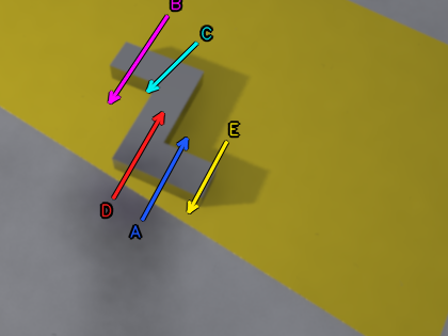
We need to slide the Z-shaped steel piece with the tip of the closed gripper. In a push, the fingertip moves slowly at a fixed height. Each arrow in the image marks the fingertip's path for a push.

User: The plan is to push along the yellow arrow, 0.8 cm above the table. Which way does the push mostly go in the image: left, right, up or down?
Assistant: down

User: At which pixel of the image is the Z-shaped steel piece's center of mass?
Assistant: (160, 118)

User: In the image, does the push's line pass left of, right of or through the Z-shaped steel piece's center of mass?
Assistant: Right of it

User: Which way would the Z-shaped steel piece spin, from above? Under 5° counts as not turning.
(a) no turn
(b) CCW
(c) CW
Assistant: c
